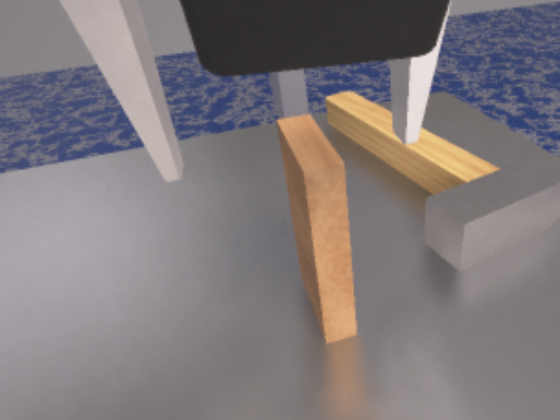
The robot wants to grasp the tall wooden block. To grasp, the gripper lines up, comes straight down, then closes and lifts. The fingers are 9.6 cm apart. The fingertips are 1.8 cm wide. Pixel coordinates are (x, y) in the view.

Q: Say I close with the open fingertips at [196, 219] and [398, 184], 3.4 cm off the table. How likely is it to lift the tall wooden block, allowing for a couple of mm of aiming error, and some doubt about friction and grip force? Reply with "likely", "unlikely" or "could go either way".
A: could go either way
